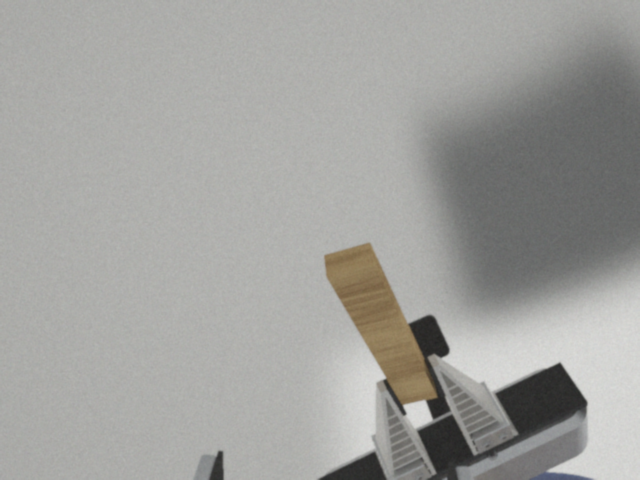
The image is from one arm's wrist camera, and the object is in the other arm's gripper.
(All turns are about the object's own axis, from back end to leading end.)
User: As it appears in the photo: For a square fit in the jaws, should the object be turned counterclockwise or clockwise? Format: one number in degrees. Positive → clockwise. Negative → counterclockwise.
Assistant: -14
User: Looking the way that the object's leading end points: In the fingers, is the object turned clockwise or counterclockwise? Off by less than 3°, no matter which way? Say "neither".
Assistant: Counterclockwise
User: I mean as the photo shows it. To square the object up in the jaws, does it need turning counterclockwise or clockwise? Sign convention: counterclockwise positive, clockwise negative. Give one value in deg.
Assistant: 14
